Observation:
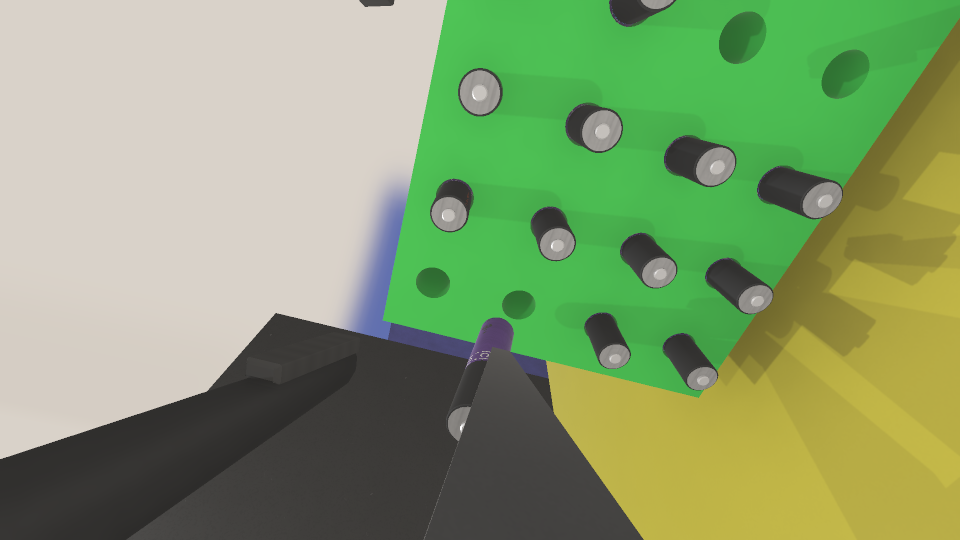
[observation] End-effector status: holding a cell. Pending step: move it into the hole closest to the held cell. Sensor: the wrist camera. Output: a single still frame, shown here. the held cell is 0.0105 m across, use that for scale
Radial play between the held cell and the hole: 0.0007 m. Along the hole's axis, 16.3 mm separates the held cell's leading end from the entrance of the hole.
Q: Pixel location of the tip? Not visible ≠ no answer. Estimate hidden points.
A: (497, 332)
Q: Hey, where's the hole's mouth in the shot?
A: (518, 305)
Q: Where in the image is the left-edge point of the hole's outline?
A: (502, 306)
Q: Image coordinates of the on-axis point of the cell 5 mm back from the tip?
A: (495, 339)
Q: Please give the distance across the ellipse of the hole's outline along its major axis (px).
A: 34
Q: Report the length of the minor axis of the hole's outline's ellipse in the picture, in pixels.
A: 29
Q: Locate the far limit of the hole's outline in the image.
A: (519, 319)
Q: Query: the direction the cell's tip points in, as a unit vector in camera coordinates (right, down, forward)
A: [0.16, -0.30, 0.94]
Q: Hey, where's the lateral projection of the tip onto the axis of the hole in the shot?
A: (521, 331)
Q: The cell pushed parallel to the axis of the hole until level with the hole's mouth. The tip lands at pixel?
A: (496, 305)
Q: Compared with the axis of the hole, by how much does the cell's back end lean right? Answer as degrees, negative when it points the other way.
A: -7.5
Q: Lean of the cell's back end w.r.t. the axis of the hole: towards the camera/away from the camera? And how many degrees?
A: 8.3 deg towards
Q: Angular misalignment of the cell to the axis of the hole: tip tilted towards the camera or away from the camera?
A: Away
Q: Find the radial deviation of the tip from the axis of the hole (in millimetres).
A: 8
